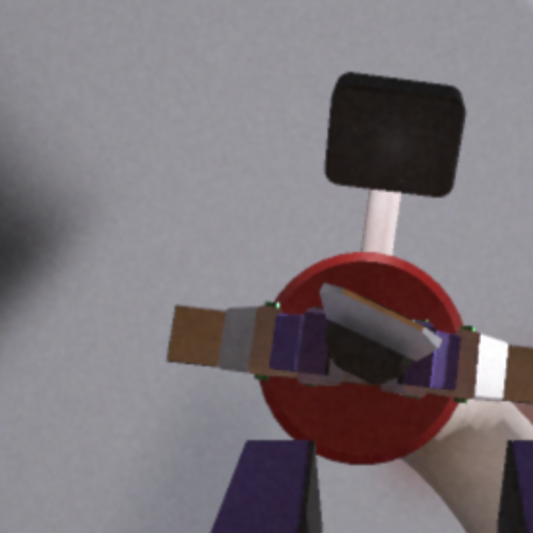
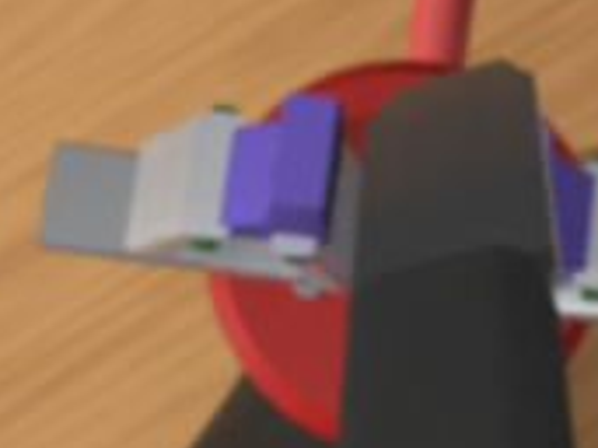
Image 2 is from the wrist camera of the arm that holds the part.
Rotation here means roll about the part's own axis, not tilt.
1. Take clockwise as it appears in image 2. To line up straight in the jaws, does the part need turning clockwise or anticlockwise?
clockwise
